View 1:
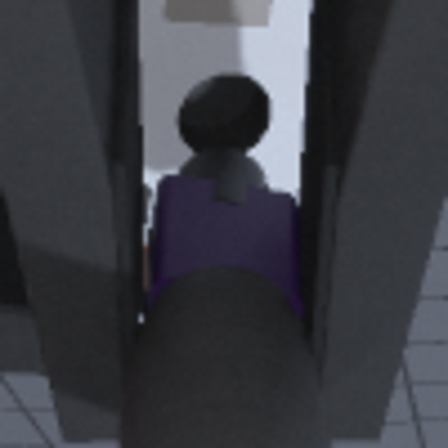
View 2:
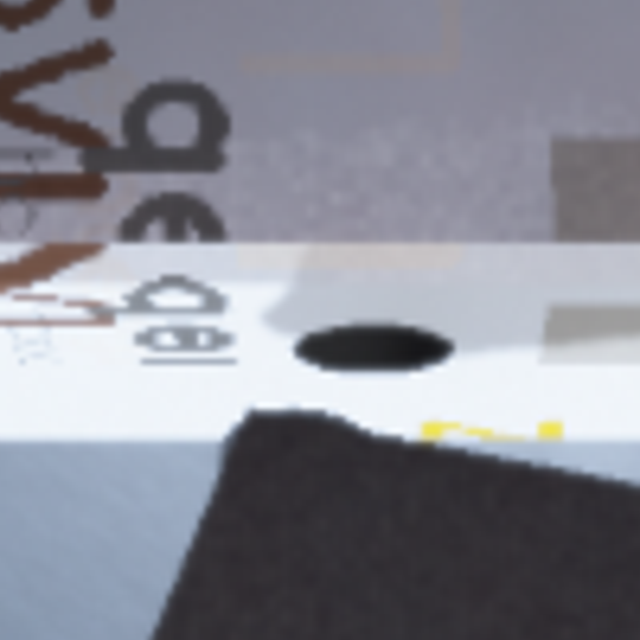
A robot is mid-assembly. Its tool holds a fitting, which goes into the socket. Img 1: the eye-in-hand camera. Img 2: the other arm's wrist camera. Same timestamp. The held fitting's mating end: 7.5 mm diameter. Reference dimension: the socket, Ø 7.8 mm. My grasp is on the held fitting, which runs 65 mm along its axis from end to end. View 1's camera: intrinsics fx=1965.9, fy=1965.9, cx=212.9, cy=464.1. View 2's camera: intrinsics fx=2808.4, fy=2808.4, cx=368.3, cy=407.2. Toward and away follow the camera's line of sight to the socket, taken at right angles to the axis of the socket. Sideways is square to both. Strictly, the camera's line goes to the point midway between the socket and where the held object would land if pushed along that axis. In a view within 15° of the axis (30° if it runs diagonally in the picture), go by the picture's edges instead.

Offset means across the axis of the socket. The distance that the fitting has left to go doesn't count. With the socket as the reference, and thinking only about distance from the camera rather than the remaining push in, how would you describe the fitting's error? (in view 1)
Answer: Further from the camera than the target

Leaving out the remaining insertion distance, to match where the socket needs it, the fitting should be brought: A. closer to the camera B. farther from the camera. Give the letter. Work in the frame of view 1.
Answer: A

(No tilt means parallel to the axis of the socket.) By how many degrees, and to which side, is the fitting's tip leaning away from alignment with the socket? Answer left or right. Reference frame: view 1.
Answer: 11 degrees, right

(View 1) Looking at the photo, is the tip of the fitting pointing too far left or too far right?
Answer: It's pointing too far right.

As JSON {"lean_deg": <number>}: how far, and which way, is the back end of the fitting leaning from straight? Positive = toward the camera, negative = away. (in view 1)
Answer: {"lean_deg": 6}

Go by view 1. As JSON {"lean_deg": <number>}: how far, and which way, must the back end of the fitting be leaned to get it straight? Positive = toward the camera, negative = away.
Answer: {"lean_deg": -6}

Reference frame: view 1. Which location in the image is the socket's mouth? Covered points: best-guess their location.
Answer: [224, 117]

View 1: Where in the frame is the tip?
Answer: [221, 186]

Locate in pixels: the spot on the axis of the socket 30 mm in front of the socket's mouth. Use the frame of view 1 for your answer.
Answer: [320, 326]

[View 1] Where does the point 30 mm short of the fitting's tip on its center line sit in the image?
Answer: [221, 410]

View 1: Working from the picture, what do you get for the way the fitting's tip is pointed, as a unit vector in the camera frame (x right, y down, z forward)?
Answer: [0.00, -0.62, 0.79]

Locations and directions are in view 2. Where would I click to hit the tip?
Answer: [298, 445]

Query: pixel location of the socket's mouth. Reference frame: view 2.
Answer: [373, 350]

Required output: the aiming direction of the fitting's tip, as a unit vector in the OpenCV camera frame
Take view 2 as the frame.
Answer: [0.02, -0.87, 0.50]

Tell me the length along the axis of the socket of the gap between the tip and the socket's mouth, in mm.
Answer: 5 mm

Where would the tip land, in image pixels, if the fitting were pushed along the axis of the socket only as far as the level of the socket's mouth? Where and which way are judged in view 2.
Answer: [299, 344]

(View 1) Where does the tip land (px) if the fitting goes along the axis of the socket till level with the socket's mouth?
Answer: [207, 155]

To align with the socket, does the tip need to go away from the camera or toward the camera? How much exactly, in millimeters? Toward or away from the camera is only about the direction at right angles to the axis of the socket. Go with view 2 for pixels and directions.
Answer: away, 1 mm
